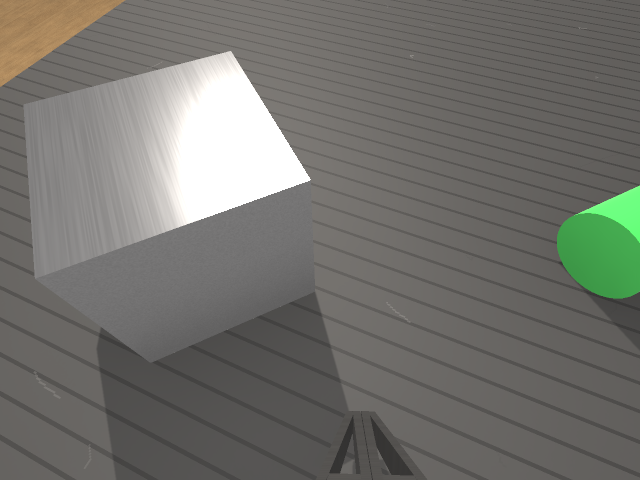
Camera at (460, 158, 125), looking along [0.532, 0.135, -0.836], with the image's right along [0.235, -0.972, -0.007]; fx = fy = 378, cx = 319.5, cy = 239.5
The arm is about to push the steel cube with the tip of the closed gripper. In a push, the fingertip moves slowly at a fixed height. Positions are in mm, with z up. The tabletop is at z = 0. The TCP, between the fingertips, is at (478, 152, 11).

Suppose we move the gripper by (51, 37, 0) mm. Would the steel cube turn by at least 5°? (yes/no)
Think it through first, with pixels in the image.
The push goes from (360, 419) to (285, 244).
In the image, it goes mostly up.
The center of mass is at (189, 211). Projected to the push's height, it's at (205, 243).
The push's line passes right of the center of mass.
Pushing up, right of the center of mass, turns it counterclockwise.
Answer: yes

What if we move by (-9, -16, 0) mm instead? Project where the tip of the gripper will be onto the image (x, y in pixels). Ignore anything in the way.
(416, 474)

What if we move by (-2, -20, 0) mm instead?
(434, 447)
